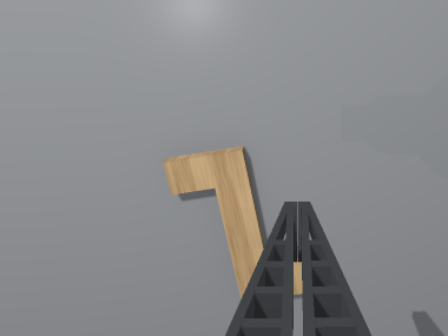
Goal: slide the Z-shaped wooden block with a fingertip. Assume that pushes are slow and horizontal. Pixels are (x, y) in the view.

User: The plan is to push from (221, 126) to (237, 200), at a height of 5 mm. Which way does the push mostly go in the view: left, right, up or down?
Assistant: down

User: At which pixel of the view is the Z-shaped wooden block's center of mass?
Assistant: (242, 226)

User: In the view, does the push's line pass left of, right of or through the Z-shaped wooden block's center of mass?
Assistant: Through it

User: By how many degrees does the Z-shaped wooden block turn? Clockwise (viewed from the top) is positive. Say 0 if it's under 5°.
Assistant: 0
